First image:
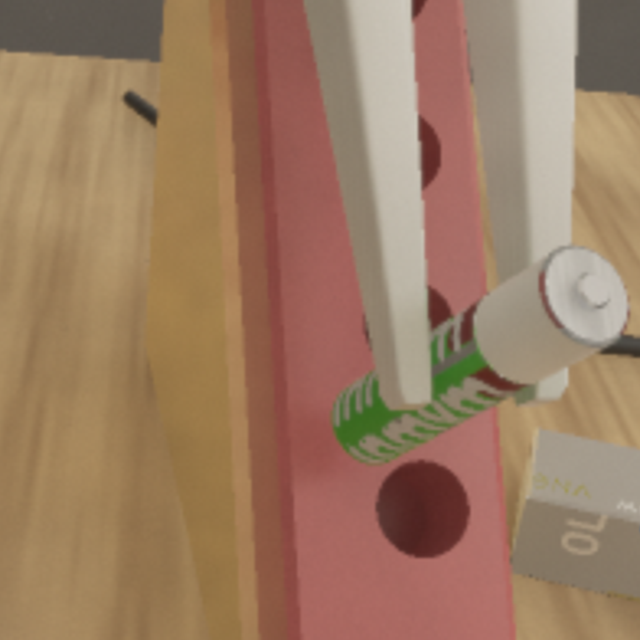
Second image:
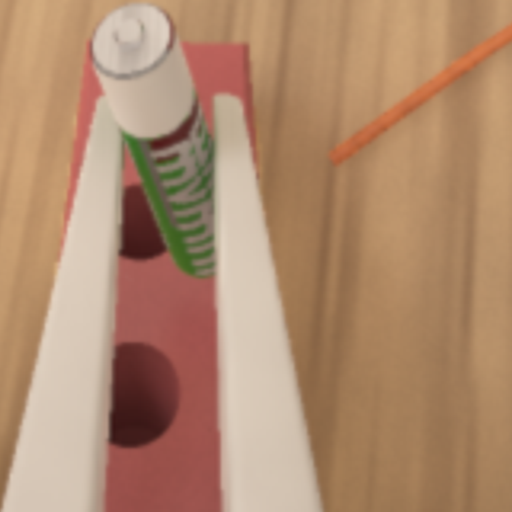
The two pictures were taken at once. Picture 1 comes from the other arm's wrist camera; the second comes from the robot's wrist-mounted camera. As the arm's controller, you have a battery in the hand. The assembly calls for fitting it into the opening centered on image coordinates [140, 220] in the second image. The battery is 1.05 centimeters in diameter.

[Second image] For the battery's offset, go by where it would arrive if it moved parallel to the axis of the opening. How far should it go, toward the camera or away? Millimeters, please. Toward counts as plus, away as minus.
-10.1 mm
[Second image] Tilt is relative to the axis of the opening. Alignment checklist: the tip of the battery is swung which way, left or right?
right
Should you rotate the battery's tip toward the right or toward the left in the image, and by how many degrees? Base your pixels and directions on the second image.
Toward the left, 13°
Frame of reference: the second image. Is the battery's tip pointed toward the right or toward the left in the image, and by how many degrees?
Toward the right, 13°
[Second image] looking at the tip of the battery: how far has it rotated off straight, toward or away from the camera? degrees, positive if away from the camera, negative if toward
+9°
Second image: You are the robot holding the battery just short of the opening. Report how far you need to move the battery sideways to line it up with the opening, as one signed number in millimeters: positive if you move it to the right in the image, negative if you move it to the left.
-9.6 mm
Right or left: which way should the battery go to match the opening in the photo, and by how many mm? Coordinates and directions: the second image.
Left, 9.6 mm
